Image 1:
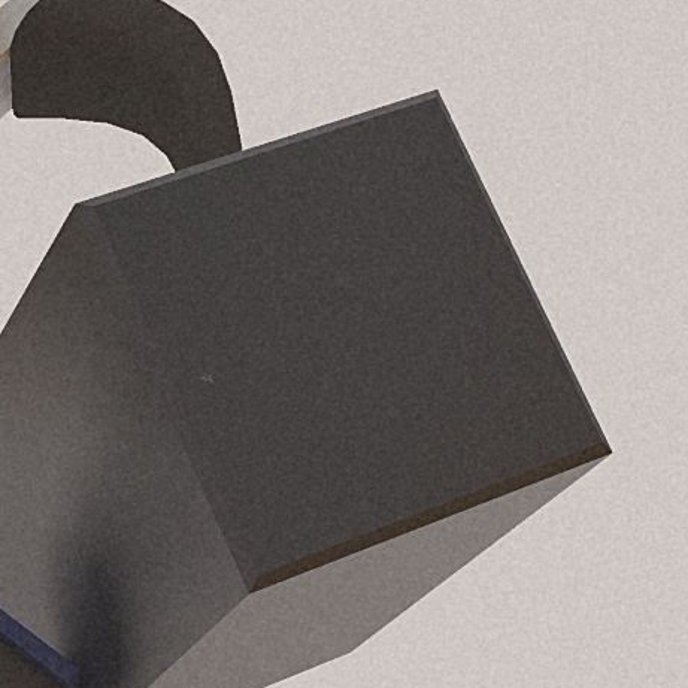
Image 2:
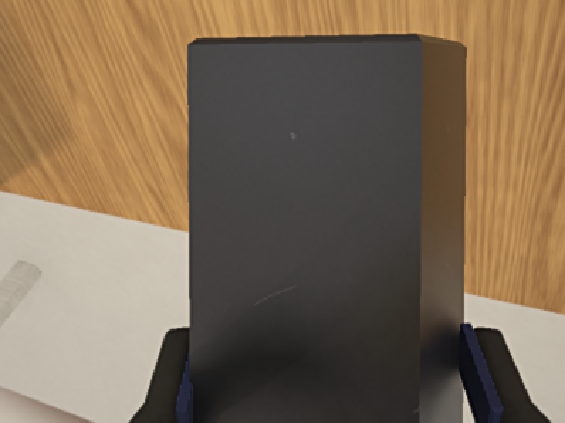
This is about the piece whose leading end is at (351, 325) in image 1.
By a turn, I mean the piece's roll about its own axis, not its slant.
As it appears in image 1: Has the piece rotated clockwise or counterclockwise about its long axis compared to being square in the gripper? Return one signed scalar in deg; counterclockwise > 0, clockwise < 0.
-25
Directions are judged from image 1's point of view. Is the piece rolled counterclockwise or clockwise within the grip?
clockwise
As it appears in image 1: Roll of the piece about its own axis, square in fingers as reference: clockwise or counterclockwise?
clockwise
